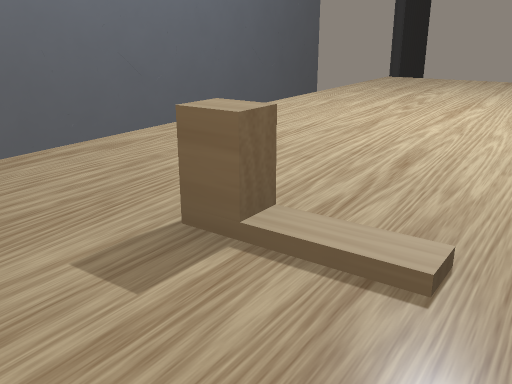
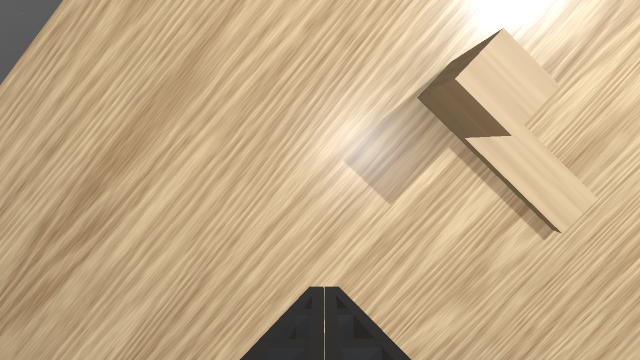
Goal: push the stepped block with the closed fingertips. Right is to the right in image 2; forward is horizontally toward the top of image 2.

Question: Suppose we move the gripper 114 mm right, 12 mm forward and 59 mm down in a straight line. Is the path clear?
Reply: Yes.
